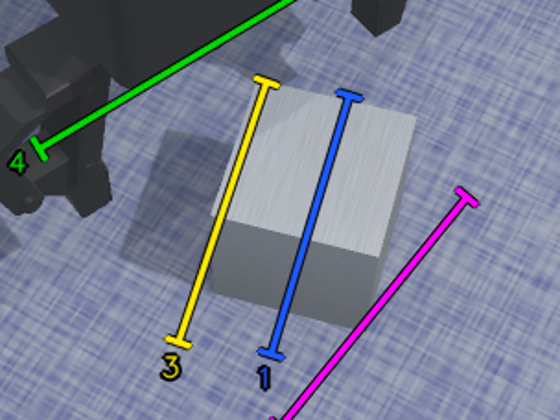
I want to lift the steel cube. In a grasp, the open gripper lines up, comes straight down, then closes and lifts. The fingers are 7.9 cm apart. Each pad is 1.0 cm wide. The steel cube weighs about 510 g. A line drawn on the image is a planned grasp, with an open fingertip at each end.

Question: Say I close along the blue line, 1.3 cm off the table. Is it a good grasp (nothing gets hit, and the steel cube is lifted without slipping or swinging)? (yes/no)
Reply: yes
